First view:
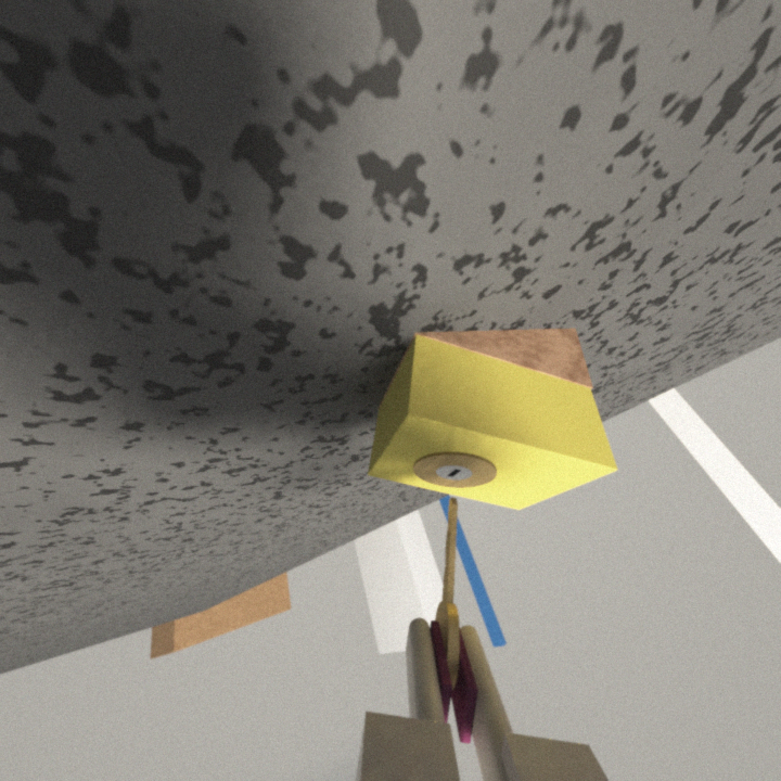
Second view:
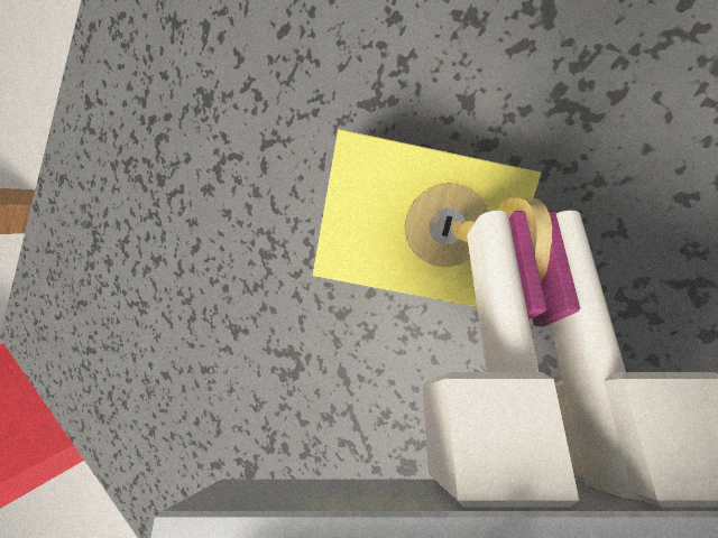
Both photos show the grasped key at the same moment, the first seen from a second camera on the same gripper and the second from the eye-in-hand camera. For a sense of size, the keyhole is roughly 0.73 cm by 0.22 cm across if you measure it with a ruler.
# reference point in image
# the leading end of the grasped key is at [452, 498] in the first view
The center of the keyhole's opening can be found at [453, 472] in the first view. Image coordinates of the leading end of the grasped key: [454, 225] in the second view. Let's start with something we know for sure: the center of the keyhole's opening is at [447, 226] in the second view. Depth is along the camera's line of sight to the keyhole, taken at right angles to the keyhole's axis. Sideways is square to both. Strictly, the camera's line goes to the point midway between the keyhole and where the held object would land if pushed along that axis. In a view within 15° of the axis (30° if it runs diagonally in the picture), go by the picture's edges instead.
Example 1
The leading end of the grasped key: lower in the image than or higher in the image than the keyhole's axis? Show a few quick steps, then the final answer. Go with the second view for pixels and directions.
Tip at [454, 225], keyhole at [447, 226]
Gap along the axis ≈ 8.9 mm
Pushed straight in, it lands at [447, 222]
Its miss has a component of 4.0 px up in the image
Scale that way ≈ 2.91 px/mm
Offset = 4.0 / 2.91 = 1.4 mm
Answer: higher

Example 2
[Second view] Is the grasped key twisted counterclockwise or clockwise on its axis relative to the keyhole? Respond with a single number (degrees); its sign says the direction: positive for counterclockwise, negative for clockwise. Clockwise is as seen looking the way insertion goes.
11

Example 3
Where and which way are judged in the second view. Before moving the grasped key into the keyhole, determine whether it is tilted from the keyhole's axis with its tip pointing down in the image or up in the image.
down

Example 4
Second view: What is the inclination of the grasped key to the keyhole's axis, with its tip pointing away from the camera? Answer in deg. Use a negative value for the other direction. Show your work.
If it were straight, the grasped key would be seen about 17° from end-on
It's seen about 20° from end-on
Its back end leans 20 - 17 = 3° away from the camera, so its tip points toward the camera
Answer: -3
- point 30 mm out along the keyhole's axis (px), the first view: [454, 565]
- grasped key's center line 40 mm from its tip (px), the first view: [445, 642]
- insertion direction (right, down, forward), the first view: [0.12, -0.79, 0.60]
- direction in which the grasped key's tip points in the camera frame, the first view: [0.17, -0.80, 0.58]
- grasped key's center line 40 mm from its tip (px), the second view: [517, 243]
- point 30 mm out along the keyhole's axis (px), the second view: [476, 240]
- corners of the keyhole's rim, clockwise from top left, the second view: [446, 215], [453, 216], [447, 236], [441, 235]
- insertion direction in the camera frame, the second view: [0.00, -0.25, 0.97]
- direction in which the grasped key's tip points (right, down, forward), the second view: [-0.05, -0.22, 0.97]
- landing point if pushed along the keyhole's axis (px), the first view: [452, 474]

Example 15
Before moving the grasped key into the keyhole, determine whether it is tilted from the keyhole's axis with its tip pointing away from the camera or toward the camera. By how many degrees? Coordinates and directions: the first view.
toward, 1°
